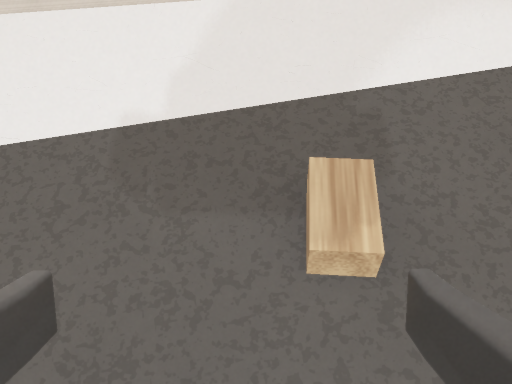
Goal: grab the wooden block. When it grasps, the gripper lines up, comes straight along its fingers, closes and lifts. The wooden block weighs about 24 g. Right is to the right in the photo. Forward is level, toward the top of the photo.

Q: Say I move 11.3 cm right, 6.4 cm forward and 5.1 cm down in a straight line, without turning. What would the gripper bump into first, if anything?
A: The wooden block
